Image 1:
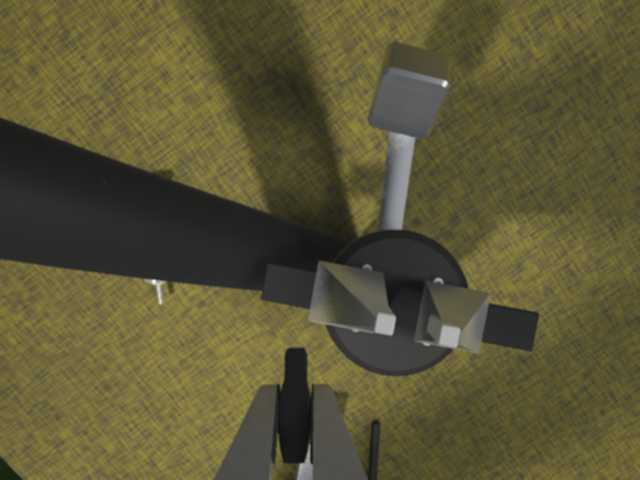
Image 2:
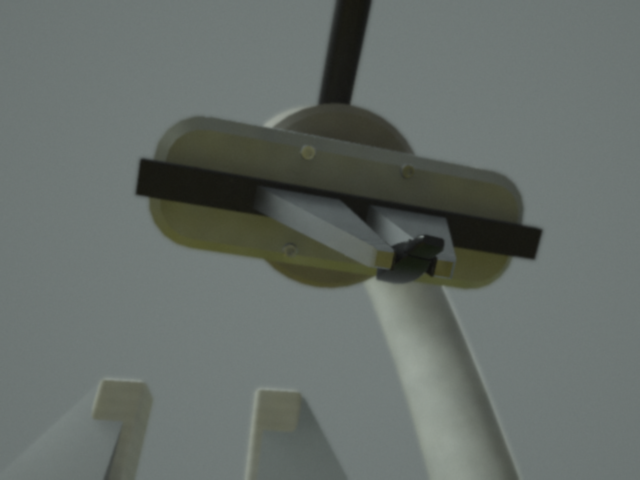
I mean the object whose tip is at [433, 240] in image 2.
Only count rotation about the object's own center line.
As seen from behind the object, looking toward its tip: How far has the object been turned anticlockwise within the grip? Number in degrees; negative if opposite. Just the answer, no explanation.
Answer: 4.0
